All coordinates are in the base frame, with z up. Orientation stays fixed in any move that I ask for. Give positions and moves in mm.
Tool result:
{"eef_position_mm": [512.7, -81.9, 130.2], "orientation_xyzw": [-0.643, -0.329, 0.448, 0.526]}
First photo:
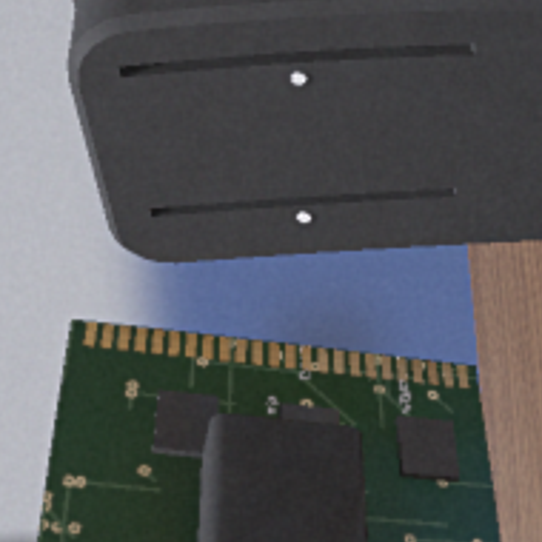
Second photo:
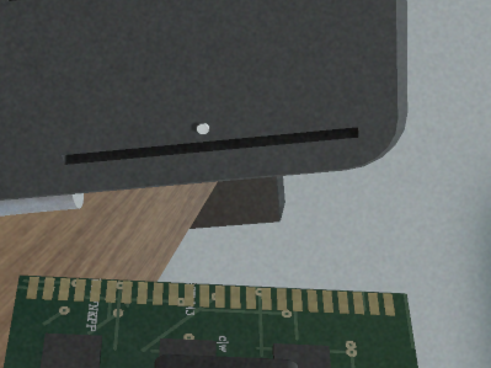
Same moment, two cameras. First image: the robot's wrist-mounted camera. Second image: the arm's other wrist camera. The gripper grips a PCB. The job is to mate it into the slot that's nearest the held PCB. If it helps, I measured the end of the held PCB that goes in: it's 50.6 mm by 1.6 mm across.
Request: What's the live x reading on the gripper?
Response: 512.7 mm

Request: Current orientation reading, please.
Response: [-0.643, -0.329, 0.448, 0.526]
